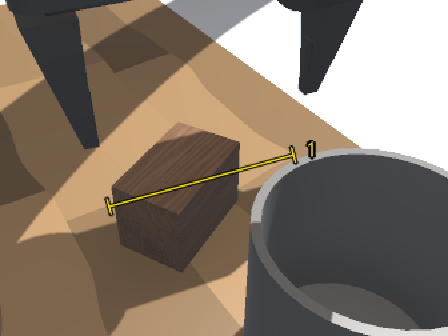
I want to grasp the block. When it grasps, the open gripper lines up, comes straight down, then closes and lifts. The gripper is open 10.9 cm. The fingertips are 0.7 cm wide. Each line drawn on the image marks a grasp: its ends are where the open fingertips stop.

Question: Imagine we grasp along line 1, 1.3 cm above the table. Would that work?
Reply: No.
